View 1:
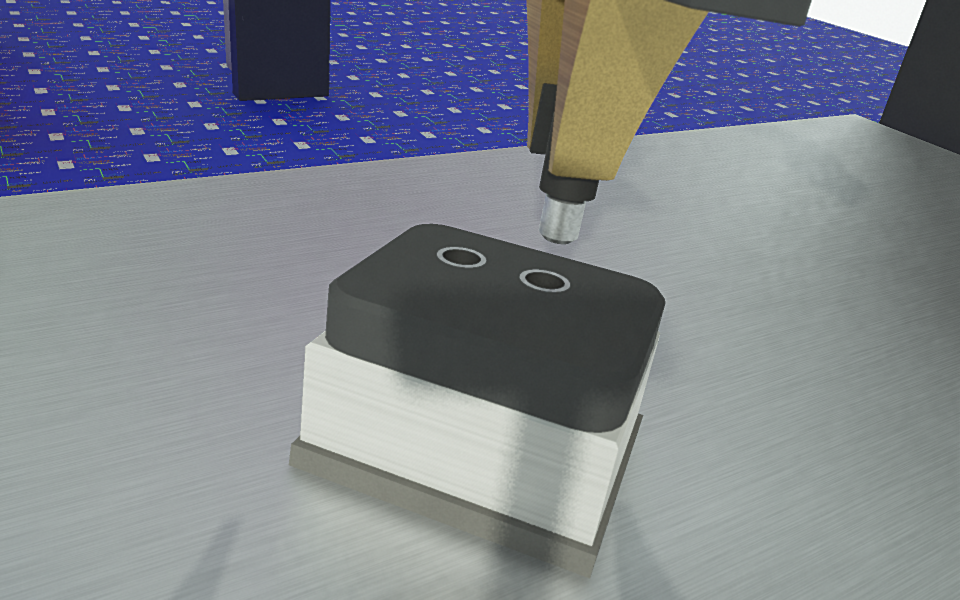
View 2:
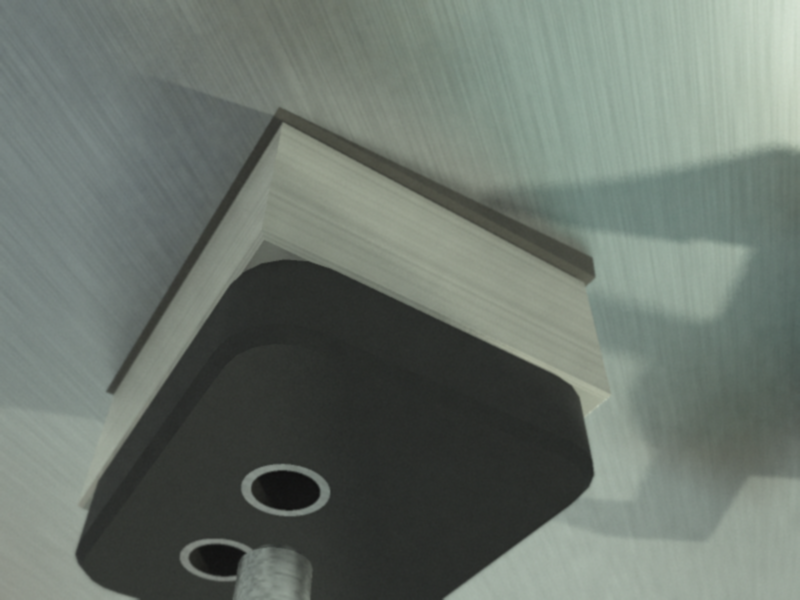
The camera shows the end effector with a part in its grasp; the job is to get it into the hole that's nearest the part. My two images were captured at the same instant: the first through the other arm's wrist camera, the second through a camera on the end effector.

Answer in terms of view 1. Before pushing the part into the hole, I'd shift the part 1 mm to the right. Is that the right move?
No. That move goes the wrong way. Move the part 1 mm to the left. Then slide it straight in.
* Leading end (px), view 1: [557, 238]
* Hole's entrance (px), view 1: [544, 280]
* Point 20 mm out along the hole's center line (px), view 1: [557, 215]
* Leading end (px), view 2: [276, 557]
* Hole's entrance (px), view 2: [285, 490]
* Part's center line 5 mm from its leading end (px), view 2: [273, 587]
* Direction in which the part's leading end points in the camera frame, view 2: [0.00, -0.67, 0.75]
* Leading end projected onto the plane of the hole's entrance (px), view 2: [285, 486]
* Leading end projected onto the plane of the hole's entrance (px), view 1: [548, 280]
